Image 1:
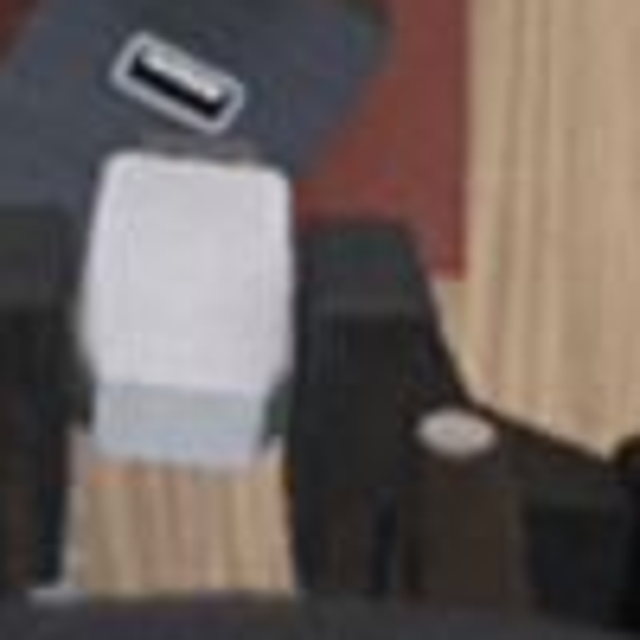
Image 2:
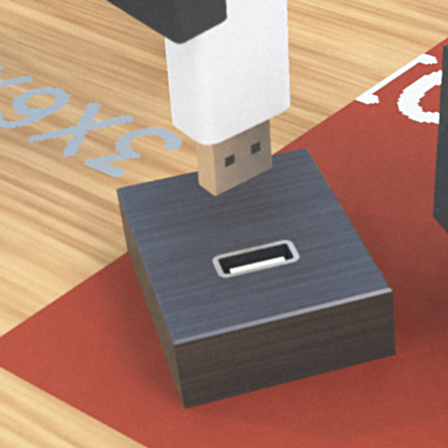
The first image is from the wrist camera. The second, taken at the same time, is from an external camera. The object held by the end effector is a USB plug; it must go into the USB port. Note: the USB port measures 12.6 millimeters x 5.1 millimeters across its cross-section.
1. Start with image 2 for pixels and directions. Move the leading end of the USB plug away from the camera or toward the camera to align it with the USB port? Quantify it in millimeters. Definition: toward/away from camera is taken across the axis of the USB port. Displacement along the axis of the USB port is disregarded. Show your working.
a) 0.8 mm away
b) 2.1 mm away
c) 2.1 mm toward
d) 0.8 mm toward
Image 2: leading end at (235, 176), USB port at (255, 258)
Image 1: leading end at (195, 156), USB port at (179, 84)
Let g be the gap along the axis, d the offset away from image 2's camera, and s the offset to the right in image 2
s ≈ -1.7 mm
In image 2 it looks 13.8 mm out along the axis: 0.82 g + 0.58 d = 13.8
In image 1 it looks 2.6 mm across the axis (right is positive): -0.57 d - 0.82 s = 2.6
Solving: g = 18.3 mm, d = -2.1 mm
So: b
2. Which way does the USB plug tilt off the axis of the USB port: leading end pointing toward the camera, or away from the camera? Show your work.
If it were straight, the USB plug would be seen about 58° from end-on
It's seen about 54° from end-on
Its back end leans 58 - 54 = 4° toward the camera, so its leading end points away from the camera
So: away
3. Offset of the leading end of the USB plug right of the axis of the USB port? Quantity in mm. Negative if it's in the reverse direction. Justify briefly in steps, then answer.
Leading end at (235, 176), USB port at (255, 258)
Gap along the axis ≈ 18.4 mm
Pushed straight in, it lands at (247, 266)
Its miss has a component of 9.7 px left
Scale that way ≈ 5.81 px/mm
Offset = 9.7 / 5.81 = 1.7 mm
So: -1.7
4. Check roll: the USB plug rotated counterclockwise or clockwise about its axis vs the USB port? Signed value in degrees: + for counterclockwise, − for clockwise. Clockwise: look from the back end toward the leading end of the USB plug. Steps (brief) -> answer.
Across its leading end, its midline runs from (206, 191) to (264, 162)
Matched to the USB port, that would run from (200, 183) to (271, 170)
So it's rolled about 23° counterclockwise
So: 23
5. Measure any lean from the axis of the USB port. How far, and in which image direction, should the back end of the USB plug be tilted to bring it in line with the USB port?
3° to the left
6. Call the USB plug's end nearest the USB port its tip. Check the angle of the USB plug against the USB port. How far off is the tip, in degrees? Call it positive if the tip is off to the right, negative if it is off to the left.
-3°
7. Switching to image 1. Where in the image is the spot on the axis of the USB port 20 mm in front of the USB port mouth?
(170, 167)
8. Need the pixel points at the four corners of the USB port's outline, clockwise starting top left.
(142, 41), (237, 92), (215, 125), (120, 76)
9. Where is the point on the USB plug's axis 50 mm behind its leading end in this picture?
(178, 404)
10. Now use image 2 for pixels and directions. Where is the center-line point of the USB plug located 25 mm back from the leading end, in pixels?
(227, 45)
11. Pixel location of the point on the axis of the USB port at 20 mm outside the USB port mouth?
(244, 160)
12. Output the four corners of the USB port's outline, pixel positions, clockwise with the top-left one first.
(217, 259), (286, 242), (294, 258), (224, 275)
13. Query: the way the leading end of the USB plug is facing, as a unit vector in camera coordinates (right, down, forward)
[-0.03, 0.77, 0.64]
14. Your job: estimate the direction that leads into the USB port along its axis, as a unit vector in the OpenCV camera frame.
[0.03, 0.81, 0.59]
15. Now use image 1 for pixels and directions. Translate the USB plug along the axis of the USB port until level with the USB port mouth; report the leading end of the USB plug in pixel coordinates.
(201, 80)
